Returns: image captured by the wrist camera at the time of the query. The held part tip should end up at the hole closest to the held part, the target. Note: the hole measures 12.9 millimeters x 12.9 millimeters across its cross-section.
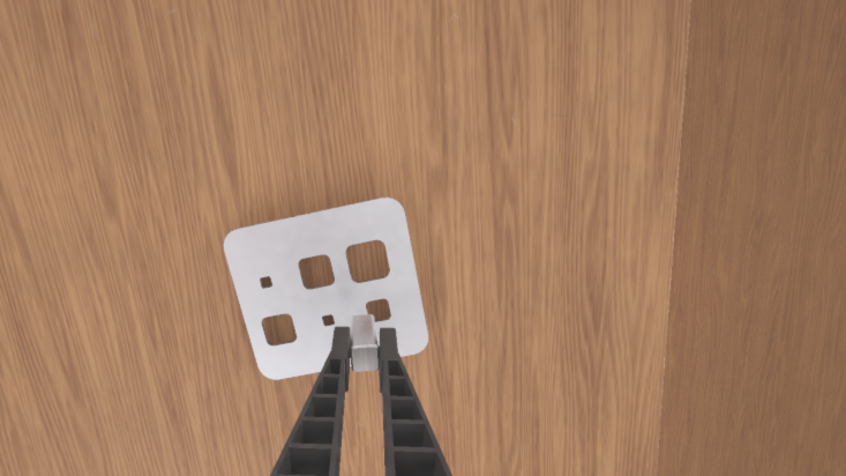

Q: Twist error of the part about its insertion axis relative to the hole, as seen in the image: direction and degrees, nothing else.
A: clockwise 8°
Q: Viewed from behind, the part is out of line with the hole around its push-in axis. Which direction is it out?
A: Clockwise
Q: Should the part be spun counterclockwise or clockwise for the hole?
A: Counterclockwise
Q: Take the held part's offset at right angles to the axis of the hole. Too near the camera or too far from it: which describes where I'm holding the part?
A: Too near the camera.
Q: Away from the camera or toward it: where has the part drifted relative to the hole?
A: Toward it
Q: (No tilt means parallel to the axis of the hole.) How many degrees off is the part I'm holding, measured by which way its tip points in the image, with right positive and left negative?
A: -2°
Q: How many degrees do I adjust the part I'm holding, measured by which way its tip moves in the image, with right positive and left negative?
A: 2°
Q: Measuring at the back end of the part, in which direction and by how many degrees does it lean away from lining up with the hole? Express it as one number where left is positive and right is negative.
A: -2°
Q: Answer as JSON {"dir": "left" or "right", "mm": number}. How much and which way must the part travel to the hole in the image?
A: {"dir": "right", "mm": 8.3}
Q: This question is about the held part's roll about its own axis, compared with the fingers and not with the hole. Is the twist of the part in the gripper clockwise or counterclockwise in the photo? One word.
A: counterclockwise
